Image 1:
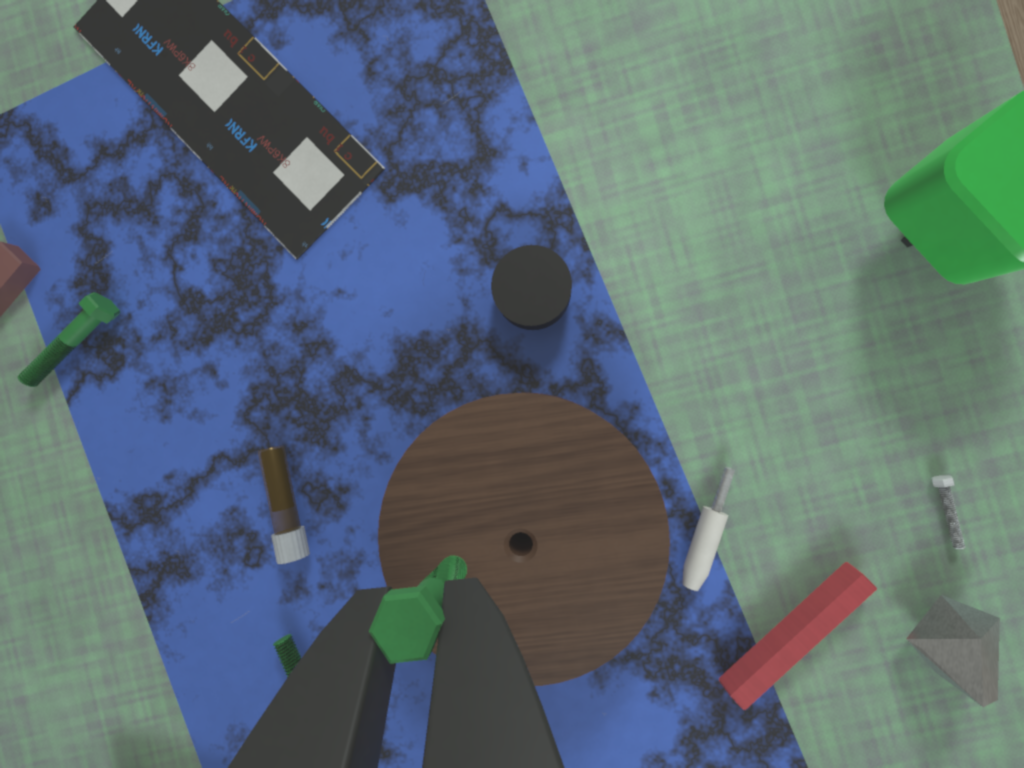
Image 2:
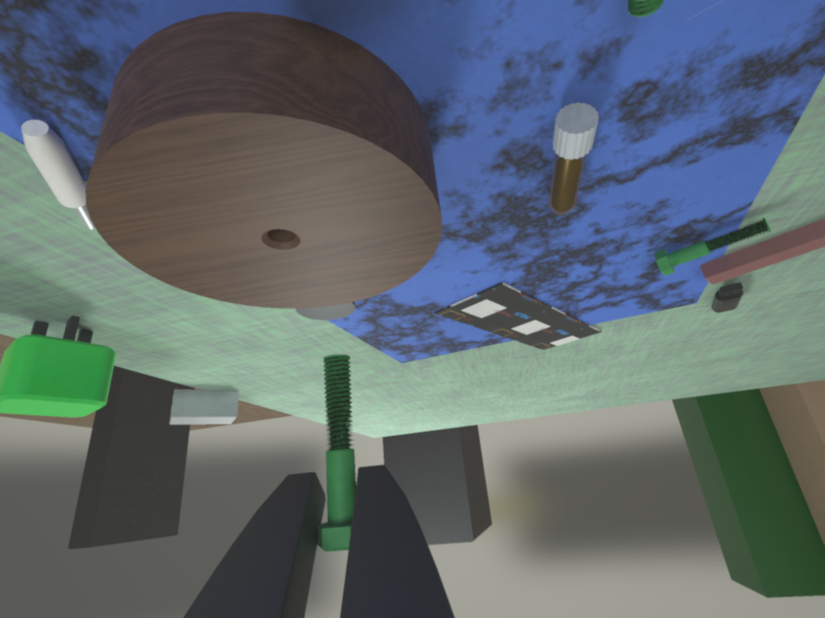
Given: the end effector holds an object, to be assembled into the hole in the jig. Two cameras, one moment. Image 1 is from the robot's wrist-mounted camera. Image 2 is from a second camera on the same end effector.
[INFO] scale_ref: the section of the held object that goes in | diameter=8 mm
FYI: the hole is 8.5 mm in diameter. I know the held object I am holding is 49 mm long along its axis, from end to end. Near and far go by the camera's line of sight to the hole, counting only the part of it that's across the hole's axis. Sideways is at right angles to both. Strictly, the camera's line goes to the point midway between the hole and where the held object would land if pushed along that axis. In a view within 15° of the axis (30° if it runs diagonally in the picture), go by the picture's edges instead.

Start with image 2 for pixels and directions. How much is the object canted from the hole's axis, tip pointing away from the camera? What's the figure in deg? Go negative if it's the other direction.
-6
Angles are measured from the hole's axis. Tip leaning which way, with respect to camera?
Toward the camera.
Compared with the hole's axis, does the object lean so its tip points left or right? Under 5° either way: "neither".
neither
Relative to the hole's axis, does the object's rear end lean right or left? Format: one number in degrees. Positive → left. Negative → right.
-1
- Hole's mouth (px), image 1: (520, 545)
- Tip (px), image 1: (453, 569)
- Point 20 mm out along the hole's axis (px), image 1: (516, 564)
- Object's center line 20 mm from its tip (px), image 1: (438, 588)
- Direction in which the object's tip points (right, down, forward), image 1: [0.08, 0.12, 0.99]
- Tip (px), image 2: (336, 357)
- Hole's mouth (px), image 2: (281, 239)
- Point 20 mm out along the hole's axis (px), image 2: (279, 296)
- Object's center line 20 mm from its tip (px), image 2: (339, 427)
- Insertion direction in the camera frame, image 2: [-0.09, -0.91, 0.40]
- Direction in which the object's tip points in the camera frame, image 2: [-0.09, -0.95, 0.30]
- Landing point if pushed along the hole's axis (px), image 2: (334, 243)
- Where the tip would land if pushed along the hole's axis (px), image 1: (475, 532)
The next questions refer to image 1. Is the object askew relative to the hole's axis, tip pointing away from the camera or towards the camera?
Away
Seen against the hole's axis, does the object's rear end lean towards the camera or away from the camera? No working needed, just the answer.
Towards
